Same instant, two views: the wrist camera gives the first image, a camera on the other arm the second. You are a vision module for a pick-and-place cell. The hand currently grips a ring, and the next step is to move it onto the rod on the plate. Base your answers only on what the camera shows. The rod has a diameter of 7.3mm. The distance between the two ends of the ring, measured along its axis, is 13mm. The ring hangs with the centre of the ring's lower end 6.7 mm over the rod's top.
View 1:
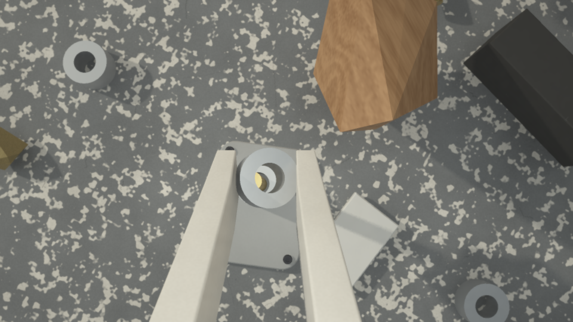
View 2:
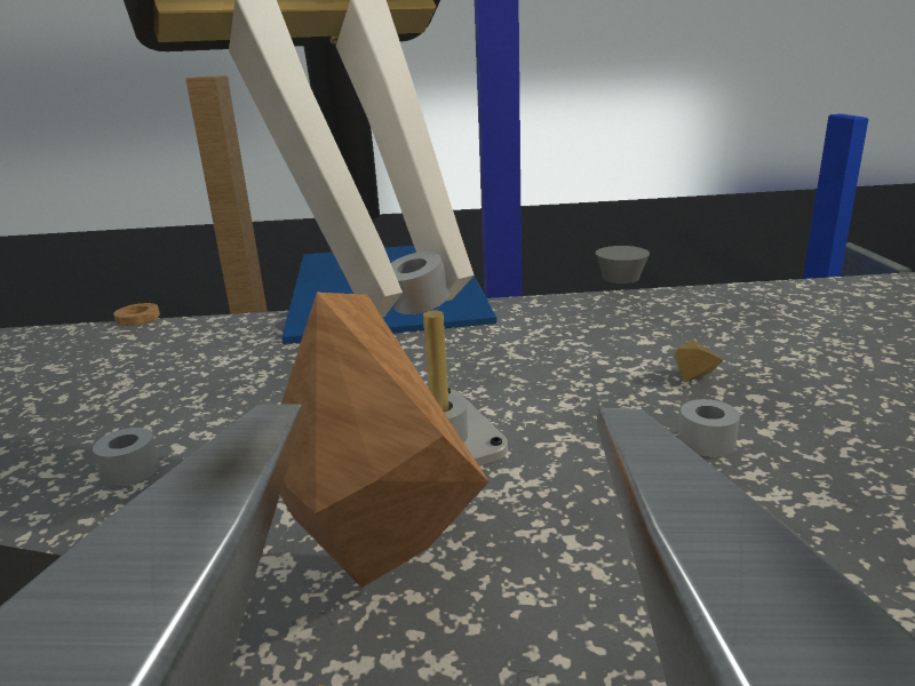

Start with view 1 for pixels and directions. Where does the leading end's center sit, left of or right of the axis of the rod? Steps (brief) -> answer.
Leading end at x=262, y=179, rod at x=252, y=181
Gap along the axis ≈ 6.7 mm
Pushed straight on, it lands at x=263, y=180
Its miss has a component of 10.8 px right
Scale that way ≈ 2.59 px/mm
Offset = 10.8 / 2.59 = 4.2 mm
Answer: Right
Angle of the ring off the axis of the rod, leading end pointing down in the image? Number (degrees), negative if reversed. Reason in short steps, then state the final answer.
Leading end at x=262, y=179
10 mm back along its center line: x=267, y=178
If it were straight, that would be at x=260, y=178
The difference has a component of 0.4 px up in the image
At about 2.83 px/mm, that's 0.4 / 2.83 = 0.1 mm
Its rear end leans asin(0.1 / 10) = 1° that way, so its leading end points down in the image
Answer: 1
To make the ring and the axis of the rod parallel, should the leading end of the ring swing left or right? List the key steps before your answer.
Leading end at x=262, y=179
10 mm back along its center line: x=267, y=178
If it were straight, that would be at x=260, y=178
The difference has a component of 7.0 px right
At about 2.83 px/mm, that's 7.0 / 2.83 = 2.5 mm
Its rear end leans asin(2.5 / 10) = 14° that way, so its leading end points left
Answer: Right
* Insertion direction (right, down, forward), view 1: [0.00, 0.07, 1.00]
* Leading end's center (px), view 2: x=422, y=299
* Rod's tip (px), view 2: x=433, y=314
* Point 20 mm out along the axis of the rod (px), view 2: x=429, y=260
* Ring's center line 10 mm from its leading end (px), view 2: x=414, y=274
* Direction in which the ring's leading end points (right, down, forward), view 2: [0.25, 0.83, 0.51]
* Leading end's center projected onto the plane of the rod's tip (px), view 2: x=423, y=316
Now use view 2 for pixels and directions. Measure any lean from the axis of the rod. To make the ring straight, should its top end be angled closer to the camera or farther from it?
It should be angled farther from the camera.
